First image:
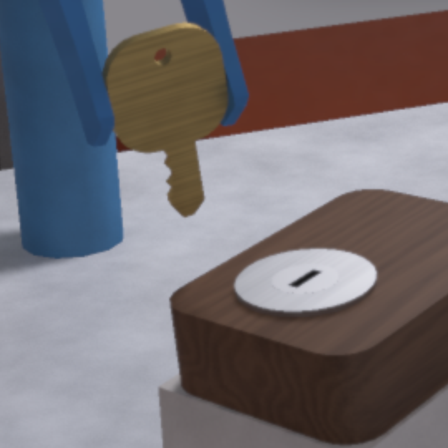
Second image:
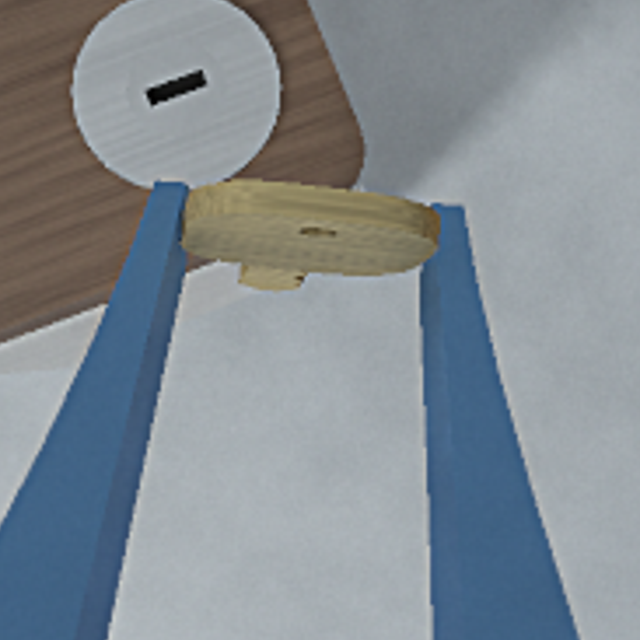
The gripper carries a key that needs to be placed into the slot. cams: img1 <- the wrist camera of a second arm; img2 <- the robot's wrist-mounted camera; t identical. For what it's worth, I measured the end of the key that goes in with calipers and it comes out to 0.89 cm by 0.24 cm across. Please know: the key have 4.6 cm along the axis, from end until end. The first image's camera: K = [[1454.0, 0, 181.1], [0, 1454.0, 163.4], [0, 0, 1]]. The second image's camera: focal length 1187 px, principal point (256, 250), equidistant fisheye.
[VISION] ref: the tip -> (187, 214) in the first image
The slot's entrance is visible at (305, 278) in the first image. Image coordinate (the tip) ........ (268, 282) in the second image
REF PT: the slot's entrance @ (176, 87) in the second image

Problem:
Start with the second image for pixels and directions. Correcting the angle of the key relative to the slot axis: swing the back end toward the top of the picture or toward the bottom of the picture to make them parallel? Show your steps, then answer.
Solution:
Tip at (268, 282)
30 mm back along its center line: (303, 237)
If it were straight, that would be at (284, 258)
The difference has a component of 21.9 px toward the top of the picture
At about 8.81 px/mm, that's 21.9 / 8.81 = 2.5 mm
Its back end leans asin(2.5 / 30) = 5° that way, so its tip points toward the bottom of the picture
Answer: down

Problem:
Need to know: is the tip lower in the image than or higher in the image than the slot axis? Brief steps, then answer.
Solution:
Tip at (268, 282), slot at (176, 87)
Gap along the axis ≈ 9.8 mm
Pushed straight in, it lands at (264, 287)
Its miss has a component of 199.9 px toward the bottom of the picture
Scale that way ≈ 6.7 px/mm
Offset = 199.9 / 6.7 = 29.8 mm
Answer: lower

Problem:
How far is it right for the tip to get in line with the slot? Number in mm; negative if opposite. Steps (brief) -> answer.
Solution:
Tip at (268, 282), slot at (176, 87)
Gap along the axis ≈ 9.8 mm
Pushed straight in, it lands at (264, 287)
Its miss has a component of 89.6 px right
Scale that way ≈ 6.8 px/mm
Offset = 89.6 / 6.8 = 13.2 mm
Answer: -13.2

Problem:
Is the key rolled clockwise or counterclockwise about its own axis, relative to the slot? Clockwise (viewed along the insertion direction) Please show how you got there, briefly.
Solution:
Across its tip, its midline runs from (259, 281) to (278, 283)
Matched to the slot, that would run from (259, 285) to (277, 278)
So it's rolled about 27° clockwise
Answer: clockwise

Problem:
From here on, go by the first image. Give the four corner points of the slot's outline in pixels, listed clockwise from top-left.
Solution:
(287, 285), (313, 269), (322, 271), (297, 288)

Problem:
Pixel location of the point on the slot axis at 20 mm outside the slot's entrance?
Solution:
(296, 195)

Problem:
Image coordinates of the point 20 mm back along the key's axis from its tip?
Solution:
(174, 137)

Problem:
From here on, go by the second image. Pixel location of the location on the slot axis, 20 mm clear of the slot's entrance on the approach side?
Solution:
(173, 50)

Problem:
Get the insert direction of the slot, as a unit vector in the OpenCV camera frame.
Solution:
[-0.05, 0.11, 0.99]

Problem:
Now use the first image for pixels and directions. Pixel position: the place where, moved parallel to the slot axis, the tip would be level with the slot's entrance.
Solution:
(192, 252)

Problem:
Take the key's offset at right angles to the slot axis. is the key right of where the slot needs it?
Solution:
no

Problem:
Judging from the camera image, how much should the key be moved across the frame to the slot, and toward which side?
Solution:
24.8 mm toward the right
